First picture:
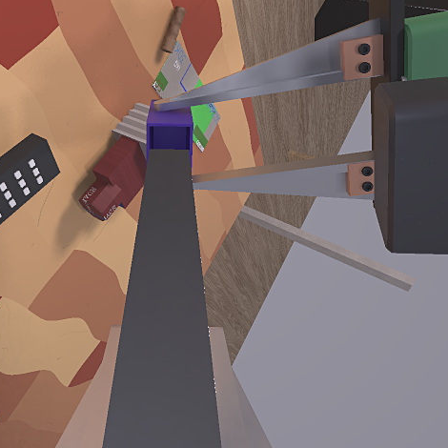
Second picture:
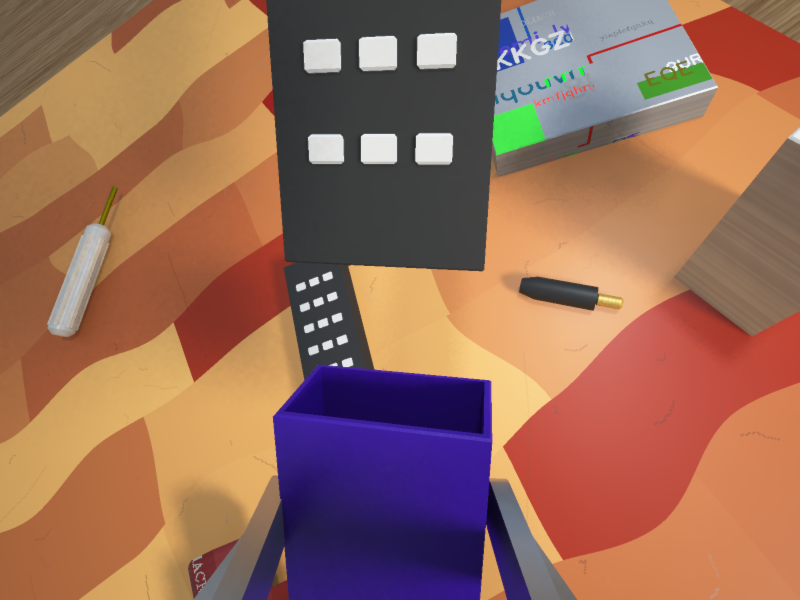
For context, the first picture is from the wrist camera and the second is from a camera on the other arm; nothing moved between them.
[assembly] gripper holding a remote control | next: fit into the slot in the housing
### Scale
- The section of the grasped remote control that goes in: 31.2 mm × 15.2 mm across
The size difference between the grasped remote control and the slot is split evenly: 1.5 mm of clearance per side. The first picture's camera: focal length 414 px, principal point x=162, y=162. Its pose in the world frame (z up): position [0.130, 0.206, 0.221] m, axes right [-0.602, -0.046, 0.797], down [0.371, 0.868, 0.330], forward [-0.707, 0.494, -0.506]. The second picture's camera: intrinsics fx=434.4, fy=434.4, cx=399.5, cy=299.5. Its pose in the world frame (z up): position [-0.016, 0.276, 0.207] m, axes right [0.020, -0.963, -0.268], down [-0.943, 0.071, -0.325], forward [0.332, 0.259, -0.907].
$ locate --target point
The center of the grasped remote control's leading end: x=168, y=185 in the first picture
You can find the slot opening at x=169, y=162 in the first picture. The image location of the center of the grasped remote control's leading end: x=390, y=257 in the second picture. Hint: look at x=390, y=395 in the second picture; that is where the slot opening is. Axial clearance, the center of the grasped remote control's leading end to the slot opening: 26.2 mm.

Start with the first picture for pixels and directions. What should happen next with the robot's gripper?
It's lined up and straight, so push it straight in.
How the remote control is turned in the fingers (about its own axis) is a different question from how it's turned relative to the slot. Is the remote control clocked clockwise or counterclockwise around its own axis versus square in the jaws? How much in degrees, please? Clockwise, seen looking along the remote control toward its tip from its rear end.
0.0 deg
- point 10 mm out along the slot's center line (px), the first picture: x=168, y=170
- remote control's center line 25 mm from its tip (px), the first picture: x=167, y=216
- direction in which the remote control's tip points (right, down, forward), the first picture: [0.02, -0.36, 0.93]
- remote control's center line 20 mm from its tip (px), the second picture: x=390, y=131
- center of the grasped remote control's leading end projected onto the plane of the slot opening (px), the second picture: x=390, y=395
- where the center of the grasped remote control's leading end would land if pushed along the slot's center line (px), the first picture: x=169, y=162
